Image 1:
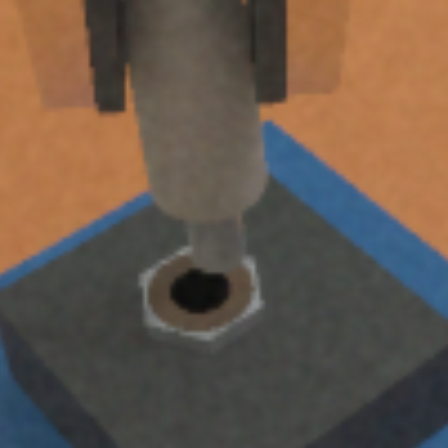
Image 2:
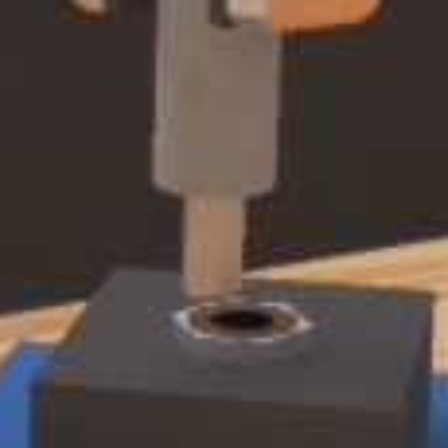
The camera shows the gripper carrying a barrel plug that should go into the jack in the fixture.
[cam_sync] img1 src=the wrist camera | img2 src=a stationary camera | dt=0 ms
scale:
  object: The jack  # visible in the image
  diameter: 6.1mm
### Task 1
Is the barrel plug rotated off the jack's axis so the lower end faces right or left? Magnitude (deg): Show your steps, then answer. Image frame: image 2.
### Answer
Lower end at (211, 296)
20 mm back along its center line: (217, 85)
If it were straight, that would be at (215, 84)
The difference has a component of 1.9 px right
At about 11.04 px/mm, that's 1.9 / 11.04 = 0.2 mm
Its top leans asin(0.2 / 20) = 1° that way, so its lower end points left
=> Left, 1°
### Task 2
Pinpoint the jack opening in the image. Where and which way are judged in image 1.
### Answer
(200, 290)
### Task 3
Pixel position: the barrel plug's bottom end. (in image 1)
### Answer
(219, 258)
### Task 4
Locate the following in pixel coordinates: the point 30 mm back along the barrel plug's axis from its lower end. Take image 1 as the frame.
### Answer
(184, 21)
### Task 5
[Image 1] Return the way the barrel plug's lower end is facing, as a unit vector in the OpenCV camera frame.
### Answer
[0.12, 0.81, 0.58]
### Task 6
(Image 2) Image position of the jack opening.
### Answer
(242, 320)
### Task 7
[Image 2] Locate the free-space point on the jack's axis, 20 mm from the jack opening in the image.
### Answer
(247, 110)
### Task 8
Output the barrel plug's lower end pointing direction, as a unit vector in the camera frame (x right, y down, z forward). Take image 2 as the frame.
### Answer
[-0.01, 0.95, 0.33]
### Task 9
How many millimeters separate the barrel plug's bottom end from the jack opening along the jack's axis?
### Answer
2.3 mm
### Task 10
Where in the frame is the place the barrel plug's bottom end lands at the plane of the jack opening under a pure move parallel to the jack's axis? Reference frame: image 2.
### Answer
(210, 319)
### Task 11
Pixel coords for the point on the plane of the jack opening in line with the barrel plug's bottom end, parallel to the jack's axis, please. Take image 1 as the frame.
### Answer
(221, 273)
